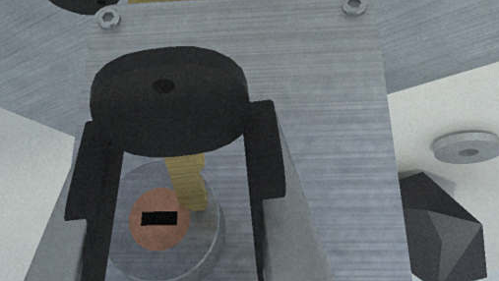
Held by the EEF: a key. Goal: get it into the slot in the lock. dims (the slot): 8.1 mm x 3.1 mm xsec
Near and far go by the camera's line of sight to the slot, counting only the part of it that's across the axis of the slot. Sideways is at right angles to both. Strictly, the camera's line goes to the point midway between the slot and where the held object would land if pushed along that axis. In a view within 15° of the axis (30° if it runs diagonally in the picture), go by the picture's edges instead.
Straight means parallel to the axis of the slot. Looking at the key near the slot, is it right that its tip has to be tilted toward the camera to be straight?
No
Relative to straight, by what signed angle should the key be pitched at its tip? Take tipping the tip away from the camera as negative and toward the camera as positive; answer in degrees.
-8°
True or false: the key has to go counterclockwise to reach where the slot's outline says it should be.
False.
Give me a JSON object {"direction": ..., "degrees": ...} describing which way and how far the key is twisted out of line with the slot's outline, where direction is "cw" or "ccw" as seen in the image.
{"direction": "ccw", "degrees": 6}
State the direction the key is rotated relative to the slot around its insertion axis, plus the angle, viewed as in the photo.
counterclockwise, 6°
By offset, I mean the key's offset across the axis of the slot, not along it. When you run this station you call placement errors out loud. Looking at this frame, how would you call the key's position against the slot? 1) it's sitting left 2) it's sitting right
2
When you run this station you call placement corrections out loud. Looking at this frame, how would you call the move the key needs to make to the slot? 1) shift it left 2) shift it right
1
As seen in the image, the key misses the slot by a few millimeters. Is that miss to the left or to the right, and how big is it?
To the right, 9 mm
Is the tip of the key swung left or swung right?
It's swung left.
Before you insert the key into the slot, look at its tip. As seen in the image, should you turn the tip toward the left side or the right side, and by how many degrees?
The right side, 6 degrees
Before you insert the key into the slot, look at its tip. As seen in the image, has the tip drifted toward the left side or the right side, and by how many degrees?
The left side, 6 degrees
